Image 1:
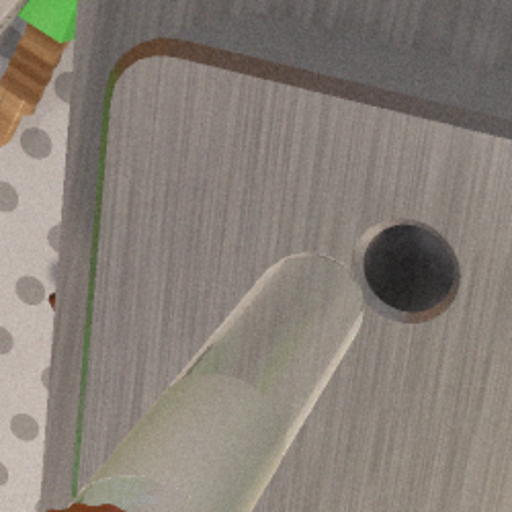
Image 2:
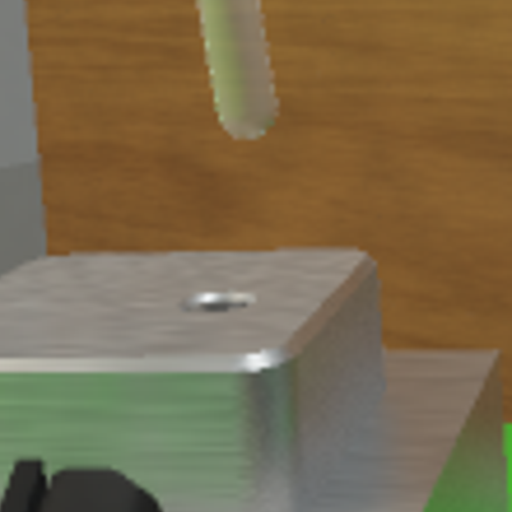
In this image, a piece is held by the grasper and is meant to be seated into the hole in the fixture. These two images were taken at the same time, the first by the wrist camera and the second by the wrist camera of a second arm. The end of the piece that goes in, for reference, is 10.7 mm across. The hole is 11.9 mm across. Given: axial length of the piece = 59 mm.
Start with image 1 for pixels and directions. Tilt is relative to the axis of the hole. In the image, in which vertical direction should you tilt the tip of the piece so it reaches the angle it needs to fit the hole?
Down
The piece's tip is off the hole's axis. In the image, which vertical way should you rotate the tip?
Down
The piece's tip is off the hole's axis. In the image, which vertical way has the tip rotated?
Up
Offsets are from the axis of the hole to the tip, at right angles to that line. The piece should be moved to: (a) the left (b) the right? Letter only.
a
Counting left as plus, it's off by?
-1.6 mm
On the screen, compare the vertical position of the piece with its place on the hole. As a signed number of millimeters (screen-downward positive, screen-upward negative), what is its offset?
-8.8 mm
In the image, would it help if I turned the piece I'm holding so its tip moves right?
Yes
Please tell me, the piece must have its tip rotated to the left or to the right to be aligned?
To the right.
